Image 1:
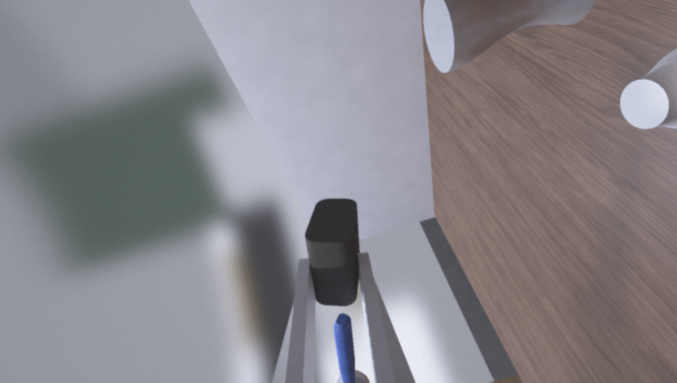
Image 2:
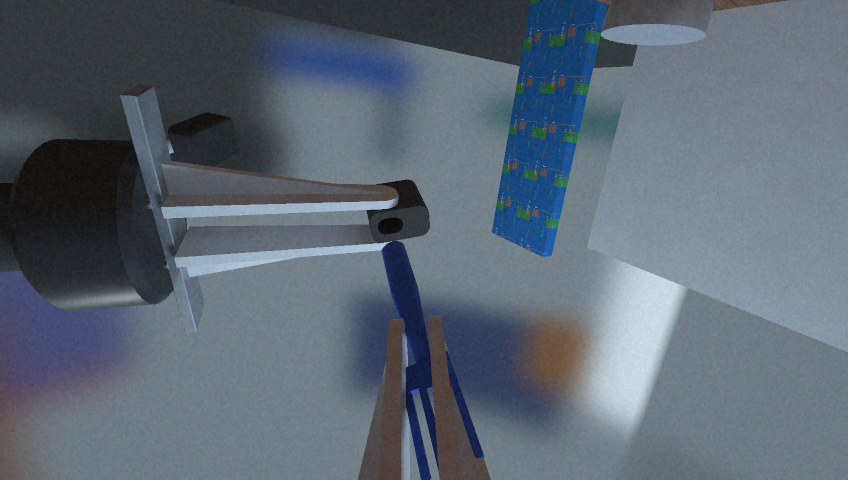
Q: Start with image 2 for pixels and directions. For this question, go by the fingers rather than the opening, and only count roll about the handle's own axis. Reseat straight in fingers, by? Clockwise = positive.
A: +14.3°
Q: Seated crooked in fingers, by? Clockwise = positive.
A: -14.3°
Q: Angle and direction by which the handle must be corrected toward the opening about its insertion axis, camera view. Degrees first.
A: 14.2° clockwise
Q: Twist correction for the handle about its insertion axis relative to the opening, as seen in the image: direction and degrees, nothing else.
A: clockwise 14.2°
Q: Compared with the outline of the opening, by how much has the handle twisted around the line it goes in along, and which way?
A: Anticlockwise, 14.2°.
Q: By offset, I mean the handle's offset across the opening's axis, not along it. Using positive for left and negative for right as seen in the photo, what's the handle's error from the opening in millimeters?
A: +2 mm
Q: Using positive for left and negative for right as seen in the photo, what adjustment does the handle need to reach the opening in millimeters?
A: -2 mm
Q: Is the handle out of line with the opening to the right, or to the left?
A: left
